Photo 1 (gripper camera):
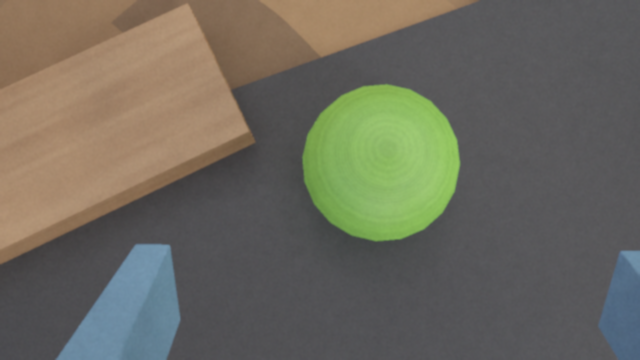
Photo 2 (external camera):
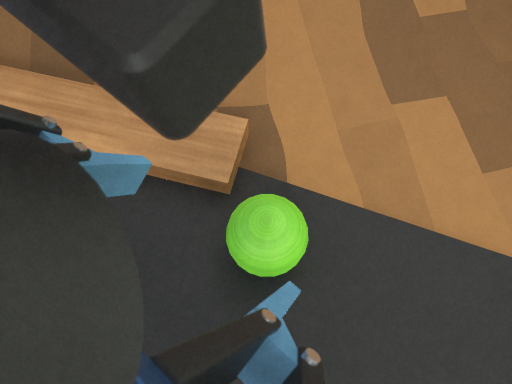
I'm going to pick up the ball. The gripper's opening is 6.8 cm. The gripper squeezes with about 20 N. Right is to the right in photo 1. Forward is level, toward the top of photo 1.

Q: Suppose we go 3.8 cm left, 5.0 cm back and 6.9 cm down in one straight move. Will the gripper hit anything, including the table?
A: No
